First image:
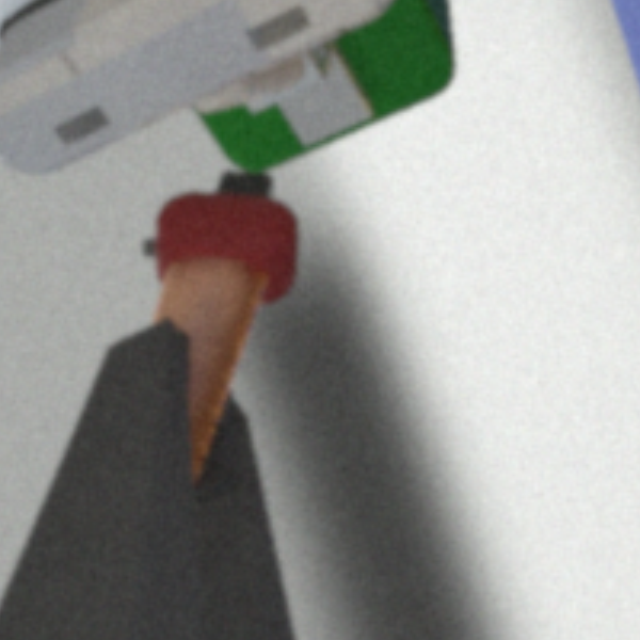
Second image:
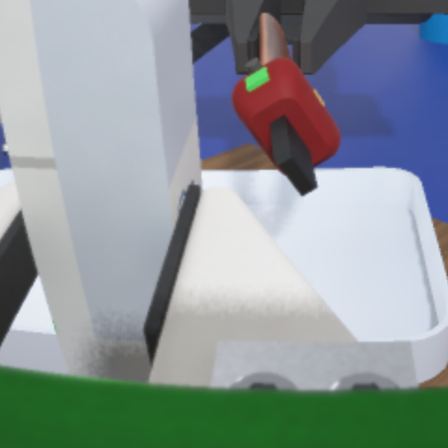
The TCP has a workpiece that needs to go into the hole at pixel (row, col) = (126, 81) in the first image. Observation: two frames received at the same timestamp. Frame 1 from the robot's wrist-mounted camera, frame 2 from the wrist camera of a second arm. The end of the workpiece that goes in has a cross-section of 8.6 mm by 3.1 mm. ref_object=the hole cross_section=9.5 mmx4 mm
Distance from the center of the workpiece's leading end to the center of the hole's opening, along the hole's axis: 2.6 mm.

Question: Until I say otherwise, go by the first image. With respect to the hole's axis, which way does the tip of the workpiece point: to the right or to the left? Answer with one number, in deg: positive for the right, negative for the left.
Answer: +5

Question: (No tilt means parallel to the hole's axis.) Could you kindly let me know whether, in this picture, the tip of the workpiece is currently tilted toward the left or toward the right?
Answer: The tip is tilted toward the right.

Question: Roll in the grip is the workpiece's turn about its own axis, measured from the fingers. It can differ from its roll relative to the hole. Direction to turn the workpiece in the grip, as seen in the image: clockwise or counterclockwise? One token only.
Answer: counterclockwise

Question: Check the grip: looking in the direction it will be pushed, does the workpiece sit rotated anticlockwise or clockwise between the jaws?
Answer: It sits rotated clockwise between the jaws.

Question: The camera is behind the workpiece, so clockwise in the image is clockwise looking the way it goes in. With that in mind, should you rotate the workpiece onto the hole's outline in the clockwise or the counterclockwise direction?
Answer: Rotate it in the counterclockwise direction.

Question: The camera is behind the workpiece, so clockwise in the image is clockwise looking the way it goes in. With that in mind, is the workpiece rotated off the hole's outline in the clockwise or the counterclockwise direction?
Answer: It's rotated off in the clockwise direction.

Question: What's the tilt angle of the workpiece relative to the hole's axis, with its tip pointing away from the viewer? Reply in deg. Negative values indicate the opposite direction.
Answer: +4

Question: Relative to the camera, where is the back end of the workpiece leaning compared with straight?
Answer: Toward the camera
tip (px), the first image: (249, 178)
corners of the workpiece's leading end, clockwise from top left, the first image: (227, 169), (271, 173), (270, 187), (227, 183)
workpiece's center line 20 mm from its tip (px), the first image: (228, 241)
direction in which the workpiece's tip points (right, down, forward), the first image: [0.17, -0.55, 0.82]
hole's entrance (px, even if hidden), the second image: (154, 60)
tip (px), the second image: (296, 177)
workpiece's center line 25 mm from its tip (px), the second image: (285, 110)
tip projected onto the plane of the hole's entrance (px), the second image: (296, 186)
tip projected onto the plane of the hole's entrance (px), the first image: (250, 170)

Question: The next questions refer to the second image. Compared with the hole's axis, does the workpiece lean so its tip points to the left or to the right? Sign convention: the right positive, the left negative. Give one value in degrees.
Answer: +6
